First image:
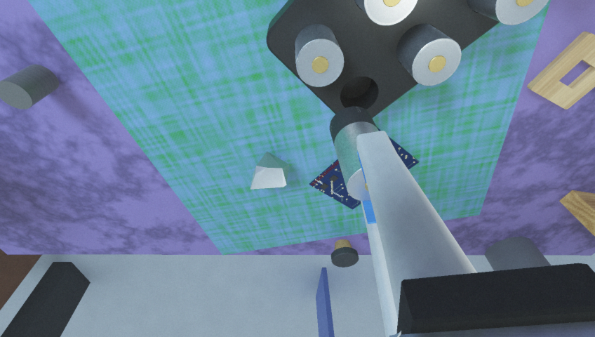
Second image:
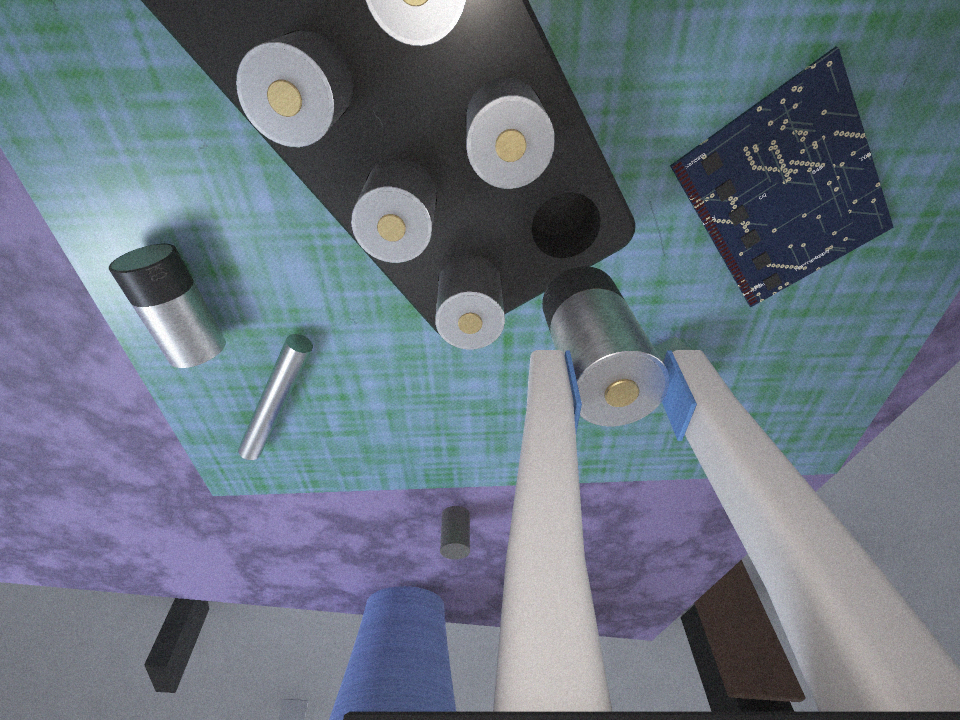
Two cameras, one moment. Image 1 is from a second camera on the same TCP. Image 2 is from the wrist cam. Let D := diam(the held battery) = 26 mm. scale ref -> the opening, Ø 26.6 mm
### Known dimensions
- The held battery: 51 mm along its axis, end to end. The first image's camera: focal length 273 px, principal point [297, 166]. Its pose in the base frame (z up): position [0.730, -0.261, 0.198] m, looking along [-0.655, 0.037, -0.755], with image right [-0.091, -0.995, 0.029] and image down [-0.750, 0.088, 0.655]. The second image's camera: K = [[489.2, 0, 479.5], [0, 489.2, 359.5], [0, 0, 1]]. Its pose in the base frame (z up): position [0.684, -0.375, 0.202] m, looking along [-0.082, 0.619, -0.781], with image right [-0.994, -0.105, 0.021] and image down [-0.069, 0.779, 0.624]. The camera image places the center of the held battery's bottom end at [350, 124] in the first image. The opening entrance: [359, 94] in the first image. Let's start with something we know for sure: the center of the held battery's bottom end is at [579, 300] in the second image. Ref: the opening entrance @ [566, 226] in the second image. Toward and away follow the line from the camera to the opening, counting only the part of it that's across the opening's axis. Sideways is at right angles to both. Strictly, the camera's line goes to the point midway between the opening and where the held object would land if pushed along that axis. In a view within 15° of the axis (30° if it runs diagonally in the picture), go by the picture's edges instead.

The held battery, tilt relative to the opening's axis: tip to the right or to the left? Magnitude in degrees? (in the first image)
left, 2 deg

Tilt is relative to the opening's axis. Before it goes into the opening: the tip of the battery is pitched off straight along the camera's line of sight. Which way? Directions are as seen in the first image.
Toward the lens

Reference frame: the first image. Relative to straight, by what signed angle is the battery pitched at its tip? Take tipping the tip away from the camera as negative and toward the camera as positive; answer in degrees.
+3°

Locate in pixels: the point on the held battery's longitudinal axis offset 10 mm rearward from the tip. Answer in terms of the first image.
[354, 134]

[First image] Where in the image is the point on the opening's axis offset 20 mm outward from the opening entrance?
[365, 109]

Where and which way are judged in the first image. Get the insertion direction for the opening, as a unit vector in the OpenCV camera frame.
[-0.03, -0.66, 0.75]

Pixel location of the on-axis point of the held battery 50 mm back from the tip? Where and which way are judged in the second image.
[621, 391]

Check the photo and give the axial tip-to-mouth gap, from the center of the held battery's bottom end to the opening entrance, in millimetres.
34.0 mm

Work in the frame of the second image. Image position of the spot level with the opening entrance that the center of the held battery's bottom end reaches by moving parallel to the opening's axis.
[564, 255]

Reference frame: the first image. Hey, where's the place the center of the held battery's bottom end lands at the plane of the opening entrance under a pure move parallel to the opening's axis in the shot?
[341, 98]
